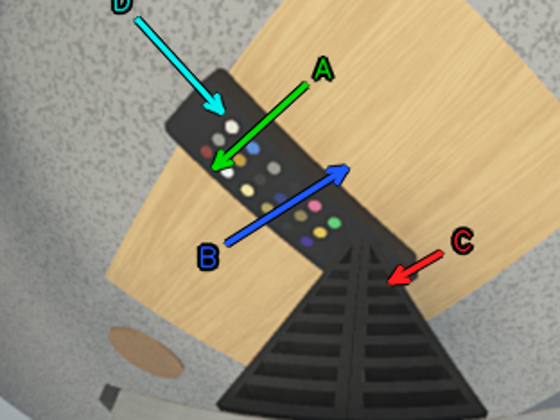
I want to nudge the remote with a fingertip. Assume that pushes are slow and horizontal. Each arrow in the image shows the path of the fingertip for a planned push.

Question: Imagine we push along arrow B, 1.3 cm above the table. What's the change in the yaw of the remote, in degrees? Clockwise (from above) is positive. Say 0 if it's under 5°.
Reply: 33
